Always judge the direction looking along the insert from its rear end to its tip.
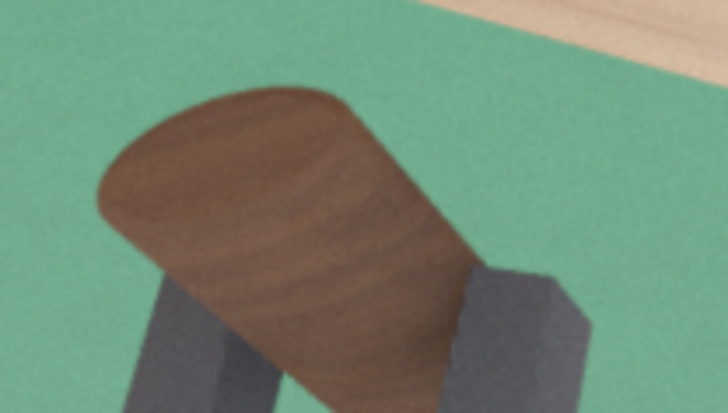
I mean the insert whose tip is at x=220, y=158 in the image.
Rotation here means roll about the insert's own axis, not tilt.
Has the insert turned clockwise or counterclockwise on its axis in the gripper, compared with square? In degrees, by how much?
Clockwise, 26°
